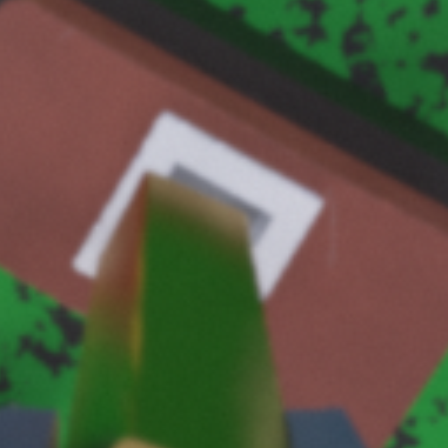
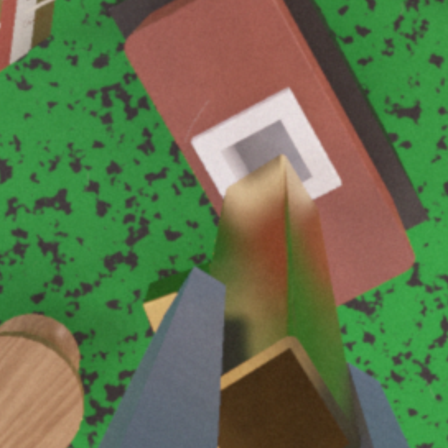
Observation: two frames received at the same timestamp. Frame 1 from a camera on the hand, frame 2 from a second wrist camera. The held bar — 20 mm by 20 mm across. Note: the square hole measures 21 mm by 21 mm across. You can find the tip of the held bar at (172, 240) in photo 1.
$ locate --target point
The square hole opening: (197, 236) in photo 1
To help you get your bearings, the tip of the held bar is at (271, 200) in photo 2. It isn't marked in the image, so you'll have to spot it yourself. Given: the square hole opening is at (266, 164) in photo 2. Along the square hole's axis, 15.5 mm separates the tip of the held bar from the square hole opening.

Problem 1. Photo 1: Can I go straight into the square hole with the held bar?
Not yet. Swing the held bar's back end 3.3 degrees left and 4.7 degrees toward the top of the picture, pivoting on its leading end. Roll it 3.3 degrees clockwise, as seen from its back end. Move the held bar 3.7 mm right and 3.1 mm toward the bottom of the picture. Then push it straight in.

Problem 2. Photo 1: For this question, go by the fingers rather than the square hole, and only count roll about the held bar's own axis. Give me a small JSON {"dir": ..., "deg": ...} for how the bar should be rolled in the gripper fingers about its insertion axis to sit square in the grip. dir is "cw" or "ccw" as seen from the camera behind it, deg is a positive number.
{"dir": "ccw", "deg": 26.2}

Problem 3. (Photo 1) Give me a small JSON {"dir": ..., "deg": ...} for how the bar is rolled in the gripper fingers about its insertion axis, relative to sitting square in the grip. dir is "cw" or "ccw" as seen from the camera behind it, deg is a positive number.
{"dir": "cw", "deg": 26.2}
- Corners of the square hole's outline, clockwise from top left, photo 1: (175, 161), (275, 216), (217, 309), (119, 255)
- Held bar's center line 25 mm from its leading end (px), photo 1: (172, 294)
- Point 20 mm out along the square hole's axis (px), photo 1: (192, 265)
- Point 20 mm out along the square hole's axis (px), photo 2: (266, 192)
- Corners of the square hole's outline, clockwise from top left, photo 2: (219, 150), (280, 118), (313, 177), (253, 208)
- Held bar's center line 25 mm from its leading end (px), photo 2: (271, 235)
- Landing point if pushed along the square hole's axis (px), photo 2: (271, 178)
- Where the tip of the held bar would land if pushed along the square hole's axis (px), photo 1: (177, 220)

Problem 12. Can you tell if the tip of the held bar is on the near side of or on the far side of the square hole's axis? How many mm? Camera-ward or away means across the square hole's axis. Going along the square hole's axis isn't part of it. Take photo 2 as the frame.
Far side, 4.6 mm

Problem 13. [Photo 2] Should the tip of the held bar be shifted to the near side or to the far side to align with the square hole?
Near side
